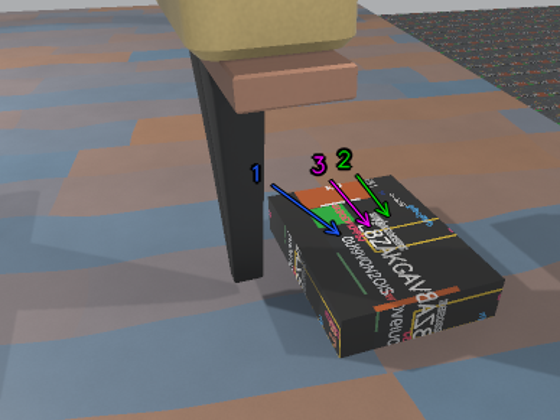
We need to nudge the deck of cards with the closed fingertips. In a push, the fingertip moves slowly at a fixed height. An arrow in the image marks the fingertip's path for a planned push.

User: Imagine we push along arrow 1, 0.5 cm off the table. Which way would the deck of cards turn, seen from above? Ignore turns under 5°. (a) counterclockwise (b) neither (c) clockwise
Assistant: b
